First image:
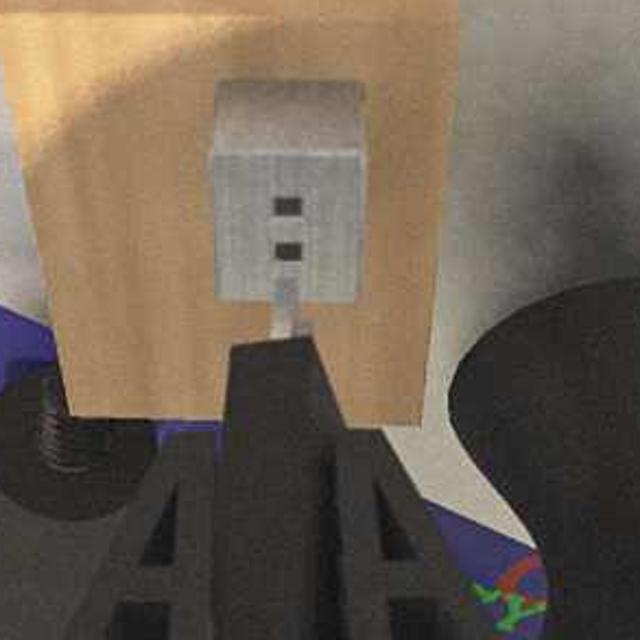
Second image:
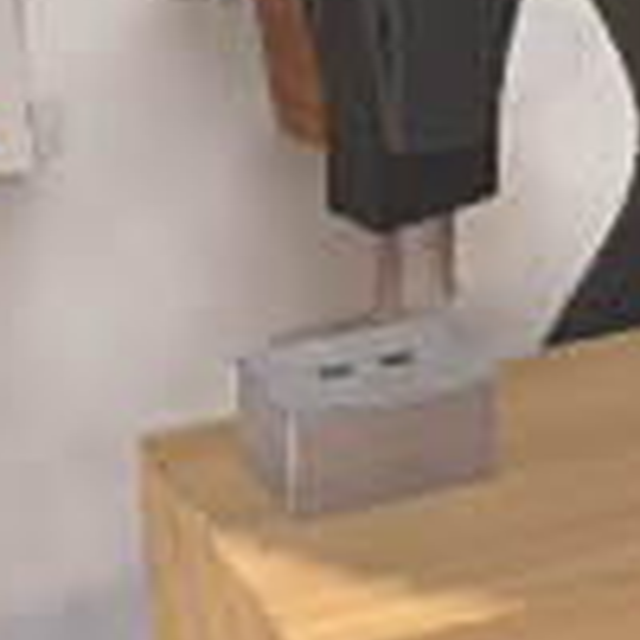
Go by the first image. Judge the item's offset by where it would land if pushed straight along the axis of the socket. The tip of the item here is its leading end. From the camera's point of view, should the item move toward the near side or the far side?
Toward the near side.
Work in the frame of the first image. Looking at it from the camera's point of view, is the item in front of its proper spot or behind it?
behind
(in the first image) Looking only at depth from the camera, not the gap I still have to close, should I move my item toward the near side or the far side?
Toward the near side.
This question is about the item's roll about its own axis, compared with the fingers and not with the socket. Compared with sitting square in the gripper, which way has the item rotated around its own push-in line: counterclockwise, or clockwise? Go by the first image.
It has rotated counterclockwise, by 14 degrees.
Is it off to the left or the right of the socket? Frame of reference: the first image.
right
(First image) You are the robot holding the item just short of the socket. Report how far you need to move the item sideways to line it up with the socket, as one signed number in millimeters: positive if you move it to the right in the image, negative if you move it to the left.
-0.9 mm
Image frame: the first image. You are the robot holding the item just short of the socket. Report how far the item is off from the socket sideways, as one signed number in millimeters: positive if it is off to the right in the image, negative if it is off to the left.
+0.9 mm
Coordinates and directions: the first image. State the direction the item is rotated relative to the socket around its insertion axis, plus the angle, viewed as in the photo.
counterclockwise, 14°
